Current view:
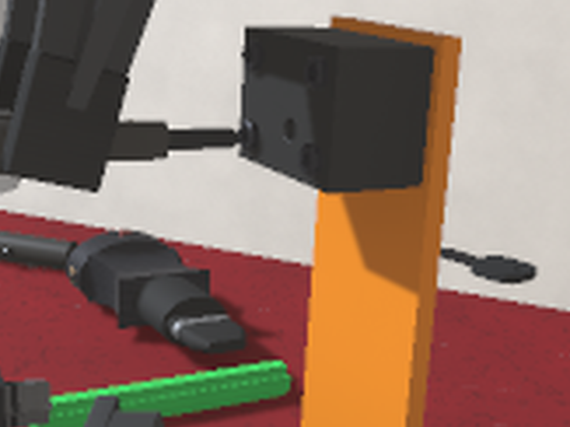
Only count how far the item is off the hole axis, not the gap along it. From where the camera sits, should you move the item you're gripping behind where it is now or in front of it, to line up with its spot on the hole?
In front
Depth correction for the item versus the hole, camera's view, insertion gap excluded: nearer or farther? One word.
nearer
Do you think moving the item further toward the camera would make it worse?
No
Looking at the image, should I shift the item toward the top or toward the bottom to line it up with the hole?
Shift it toward the top of the image.
